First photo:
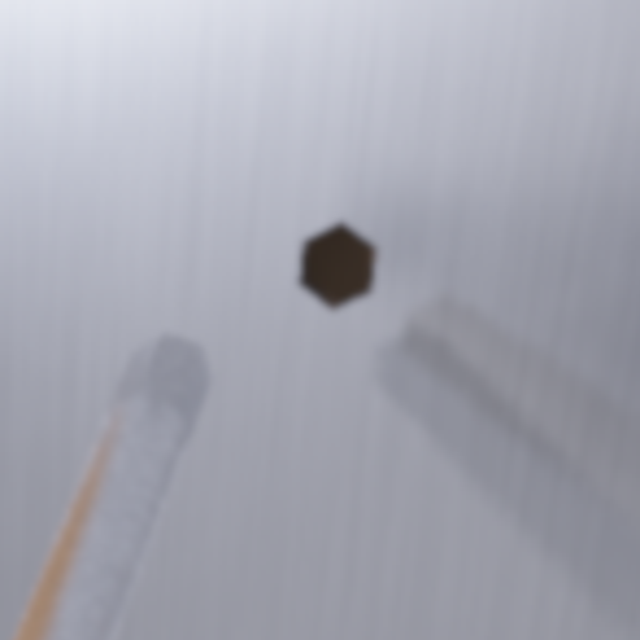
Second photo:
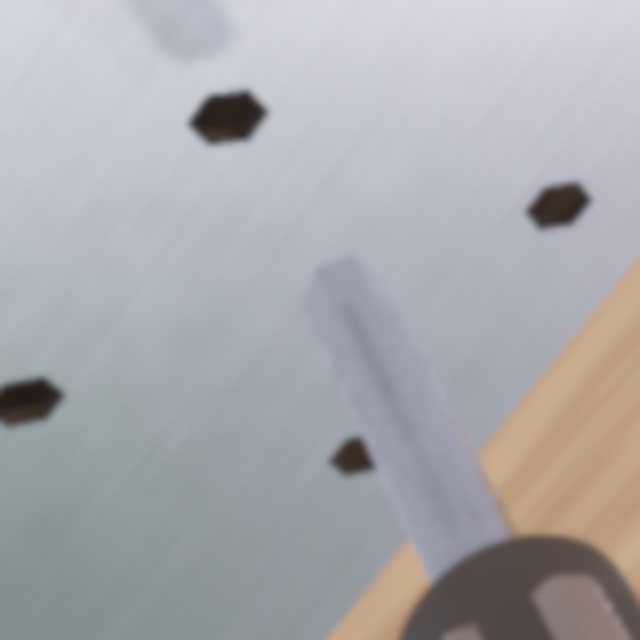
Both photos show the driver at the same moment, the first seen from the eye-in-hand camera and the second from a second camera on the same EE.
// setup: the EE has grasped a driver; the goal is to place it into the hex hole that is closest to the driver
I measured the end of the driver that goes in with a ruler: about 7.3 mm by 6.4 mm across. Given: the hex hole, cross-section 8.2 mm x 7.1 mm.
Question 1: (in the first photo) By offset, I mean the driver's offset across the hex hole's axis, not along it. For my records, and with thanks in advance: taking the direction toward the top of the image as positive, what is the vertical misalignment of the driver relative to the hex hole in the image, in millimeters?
-3 mm
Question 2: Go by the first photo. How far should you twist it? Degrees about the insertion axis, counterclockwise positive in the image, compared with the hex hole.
-10.5
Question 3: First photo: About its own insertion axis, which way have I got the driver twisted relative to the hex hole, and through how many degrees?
Counterclockwise, through 10.5 degrees.
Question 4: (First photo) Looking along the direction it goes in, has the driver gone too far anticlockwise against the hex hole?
Yes
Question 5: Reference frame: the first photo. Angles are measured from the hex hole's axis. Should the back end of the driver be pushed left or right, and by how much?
Left, 12.3°
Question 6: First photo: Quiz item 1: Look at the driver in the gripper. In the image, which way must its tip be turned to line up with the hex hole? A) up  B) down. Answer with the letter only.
B
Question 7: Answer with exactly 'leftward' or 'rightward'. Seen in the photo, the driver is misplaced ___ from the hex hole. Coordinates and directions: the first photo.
leftward
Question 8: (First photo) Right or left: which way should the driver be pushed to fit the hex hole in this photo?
It should be pushed to the right.
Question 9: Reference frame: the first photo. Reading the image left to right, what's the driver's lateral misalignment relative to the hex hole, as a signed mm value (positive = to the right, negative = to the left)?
-5 mm
